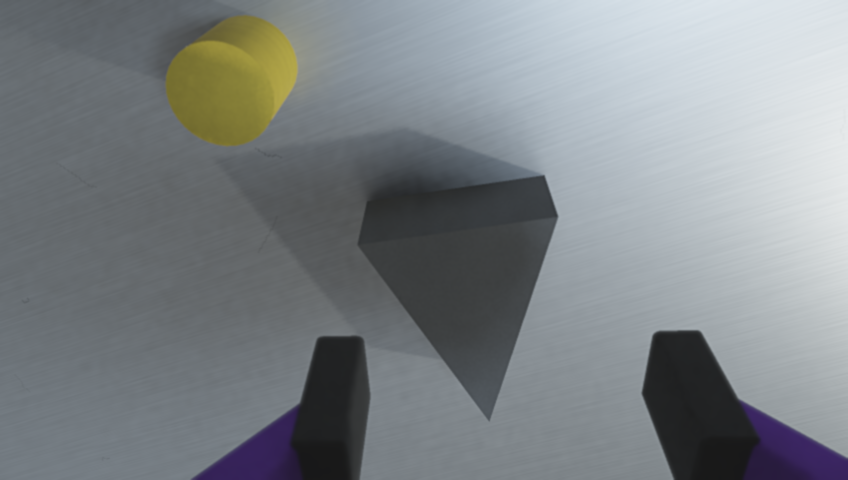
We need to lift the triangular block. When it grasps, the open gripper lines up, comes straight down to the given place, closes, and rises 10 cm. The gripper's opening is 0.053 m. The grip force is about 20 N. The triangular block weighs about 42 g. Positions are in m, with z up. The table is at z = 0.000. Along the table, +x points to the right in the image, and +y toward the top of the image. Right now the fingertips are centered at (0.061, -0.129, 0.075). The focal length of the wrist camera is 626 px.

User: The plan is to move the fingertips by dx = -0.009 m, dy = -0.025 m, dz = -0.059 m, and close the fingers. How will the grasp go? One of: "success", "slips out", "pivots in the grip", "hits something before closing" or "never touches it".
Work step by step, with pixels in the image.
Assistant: Open fingertips: (362, 293) and (543, 289)
Their height above the table: 0.017 m
Way in: clear.
The fingers overlap it by 0.008 m from their tips.
Width at the pads: 0.039 m
Once gripped, the pads press on it about 20° from head-on.
Weight: about 42 g
Center of mass: (467, 278), 0.002 m horizontally from the middle of where it's gripped
The pads can hold that.
Answer: success
